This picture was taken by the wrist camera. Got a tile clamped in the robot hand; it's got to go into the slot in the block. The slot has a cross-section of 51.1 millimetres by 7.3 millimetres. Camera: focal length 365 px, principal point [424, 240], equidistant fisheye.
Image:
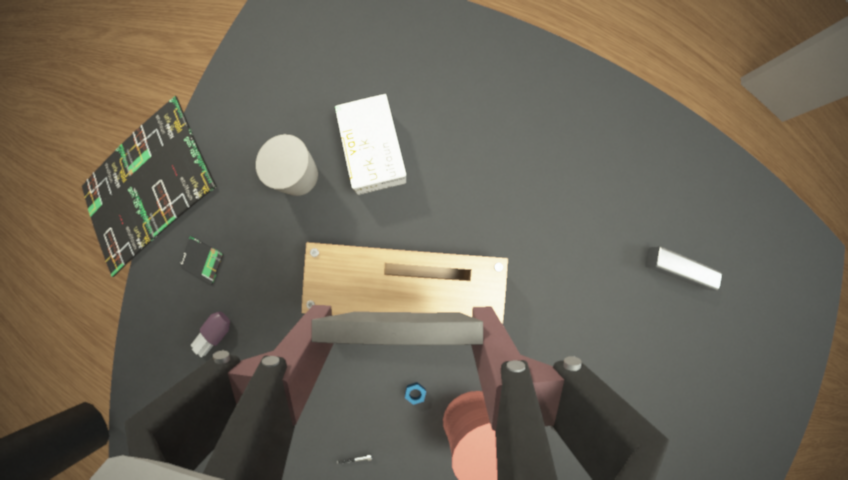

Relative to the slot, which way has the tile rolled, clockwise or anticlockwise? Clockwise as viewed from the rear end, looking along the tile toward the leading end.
Anticlockwise
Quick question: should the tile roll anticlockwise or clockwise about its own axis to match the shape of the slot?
Clockwise
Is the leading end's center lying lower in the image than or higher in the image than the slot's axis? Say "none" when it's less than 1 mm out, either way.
Lower
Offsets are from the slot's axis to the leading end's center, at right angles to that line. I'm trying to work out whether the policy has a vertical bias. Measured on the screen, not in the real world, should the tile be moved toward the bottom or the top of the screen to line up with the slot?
Top
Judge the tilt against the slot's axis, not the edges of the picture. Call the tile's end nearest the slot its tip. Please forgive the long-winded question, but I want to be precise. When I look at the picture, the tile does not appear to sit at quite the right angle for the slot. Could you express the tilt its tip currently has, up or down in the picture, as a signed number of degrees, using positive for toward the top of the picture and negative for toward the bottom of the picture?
-5°
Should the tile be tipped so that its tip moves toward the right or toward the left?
Its tip should move toward the left.
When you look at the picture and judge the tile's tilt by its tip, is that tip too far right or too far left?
The tip is too far right.
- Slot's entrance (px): [428, 272]
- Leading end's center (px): [406, 319]
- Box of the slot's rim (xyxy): [383, 262, 471, 281]
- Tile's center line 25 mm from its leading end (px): [404, 322]
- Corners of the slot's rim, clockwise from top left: [384, 262], [471, 269], [470, 281], [383, 275]
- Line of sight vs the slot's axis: 4°
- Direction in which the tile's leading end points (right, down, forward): [0.00, 0.16, 0.99]
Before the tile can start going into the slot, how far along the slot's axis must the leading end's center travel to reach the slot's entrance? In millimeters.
Hard to tell when looking along the axis: roughly 18 to 40 mm. A side view would help.
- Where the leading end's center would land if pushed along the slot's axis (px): [406, 309]
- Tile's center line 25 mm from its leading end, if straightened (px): [407, 328]
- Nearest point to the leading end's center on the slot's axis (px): [433, 274]
